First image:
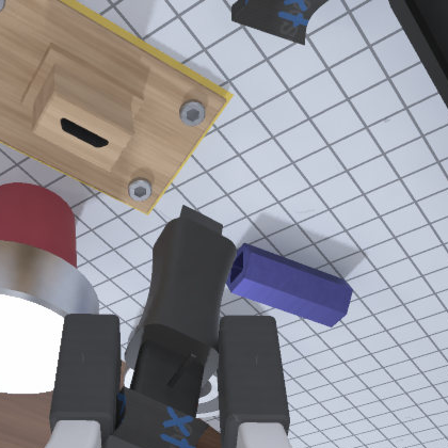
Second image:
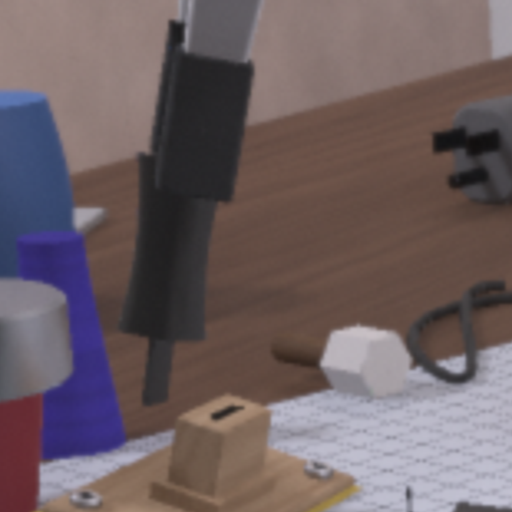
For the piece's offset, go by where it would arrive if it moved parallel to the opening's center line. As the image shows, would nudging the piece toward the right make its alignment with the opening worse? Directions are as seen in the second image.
No

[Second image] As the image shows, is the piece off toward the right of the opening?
No

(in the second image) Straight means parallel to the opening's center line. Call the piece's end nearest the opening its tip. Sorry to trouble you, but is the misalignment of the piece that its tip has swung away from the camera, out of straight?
No

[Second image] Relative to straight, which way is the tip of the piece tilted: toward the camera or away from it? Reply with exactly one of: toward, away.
toward

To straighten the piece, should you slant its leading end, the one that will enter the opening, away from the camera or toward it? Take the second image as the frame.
away

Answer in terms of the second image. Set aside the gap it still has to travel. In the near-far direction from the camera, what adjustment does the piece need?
Move it farther from the camera.

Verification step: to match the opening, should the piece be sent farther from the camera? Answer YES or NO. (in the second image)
YES
